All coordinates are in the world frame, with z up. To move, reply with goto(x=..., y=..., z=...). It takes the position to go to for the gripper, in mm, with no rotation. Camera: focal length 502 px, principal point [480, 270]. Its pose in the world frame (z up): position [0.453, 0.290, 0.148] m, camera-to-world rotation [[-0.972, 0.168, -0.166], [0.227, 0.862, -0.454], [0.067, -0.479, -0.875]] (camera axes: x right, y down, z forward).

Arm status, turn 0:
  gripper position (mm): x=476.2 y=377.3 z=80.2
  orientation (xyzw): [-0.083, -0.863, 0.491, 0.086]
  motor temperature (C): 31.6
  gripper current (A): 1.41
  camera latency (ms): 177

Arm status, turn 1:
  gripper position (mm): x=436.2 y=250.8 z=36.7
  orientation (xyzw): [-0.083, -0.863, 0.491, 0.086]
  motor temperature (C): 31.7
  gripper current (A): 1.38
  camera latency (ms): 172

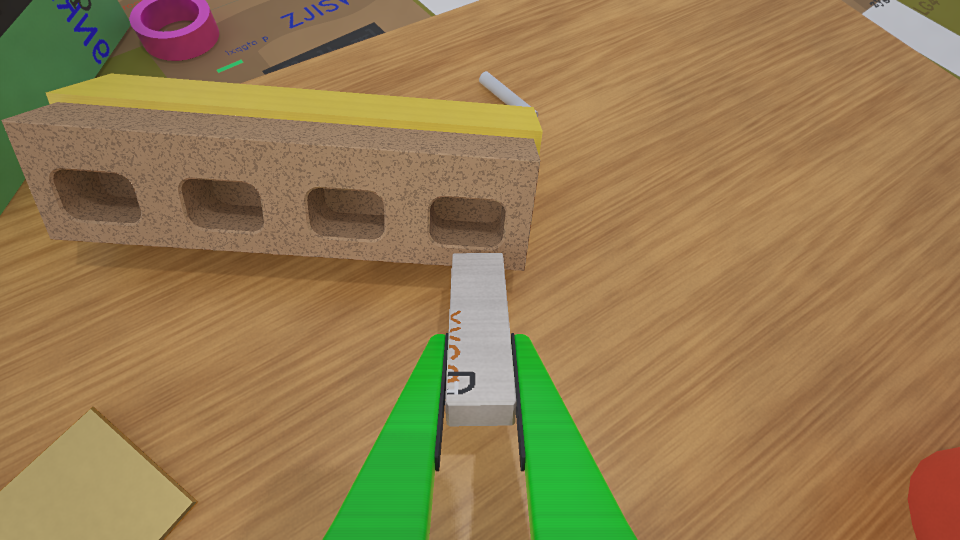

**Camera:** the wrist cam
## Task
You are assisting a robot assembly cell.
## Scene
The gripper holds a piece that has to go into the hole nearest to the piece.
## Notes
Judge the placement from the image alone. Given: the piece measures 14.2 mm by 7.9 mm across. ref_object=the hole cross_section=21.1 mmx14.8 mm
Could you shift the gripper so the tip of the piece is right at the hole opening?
goto(x=437.4, y=241.1, z=42.8)

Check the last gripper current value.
1.38 A

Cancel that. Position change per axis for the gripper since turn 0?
x=-40.0 y=-126.5 z=-43.5

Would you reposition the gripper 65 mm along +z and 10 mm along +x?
goto(x=446.2, y=250.8, z=101.7)
